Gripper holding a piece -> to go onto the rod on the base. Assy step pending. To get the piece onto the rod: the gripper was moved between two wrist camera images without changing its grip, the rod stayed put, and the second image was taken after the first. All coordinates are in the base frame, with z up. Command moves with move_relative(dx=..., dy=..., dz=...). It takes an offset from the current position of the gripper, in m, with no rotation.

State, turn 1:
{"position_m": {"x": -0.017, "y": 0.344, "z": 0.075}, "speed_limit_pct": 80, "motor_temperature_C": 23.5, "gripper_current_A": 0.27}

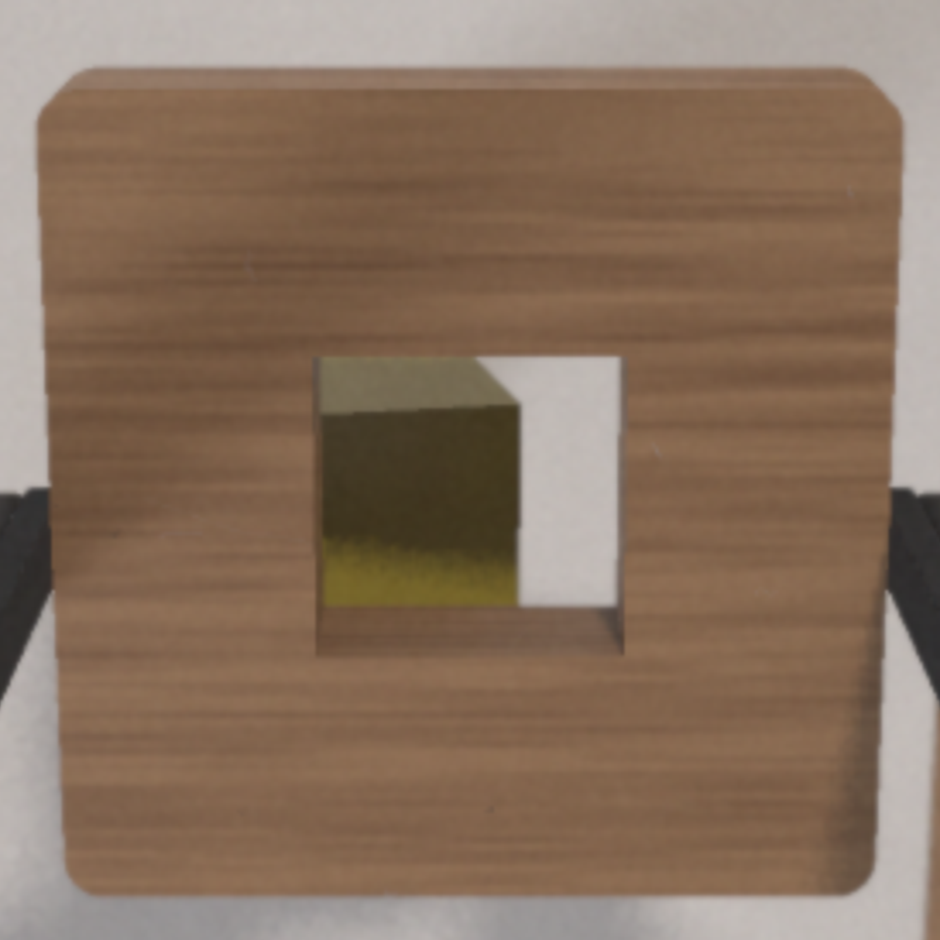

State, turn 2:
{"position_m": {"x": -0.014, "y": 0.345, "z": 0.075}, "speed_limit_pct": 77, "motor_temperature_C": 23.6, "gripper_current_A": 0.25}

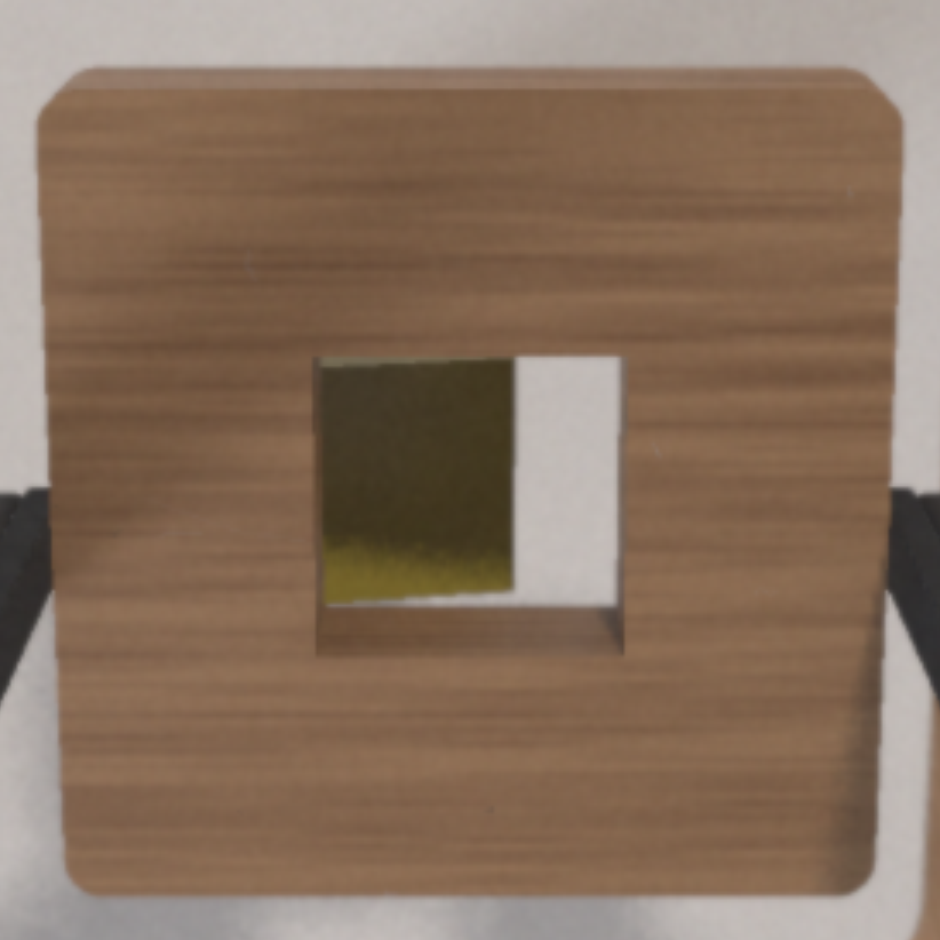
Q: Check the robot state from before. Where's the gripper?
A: {"x": -0.014, "y": 0.345, "z": 0.075}
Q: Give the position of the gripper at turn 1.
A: {"x": -0.017, "y": 0.344, "z": 0.075}
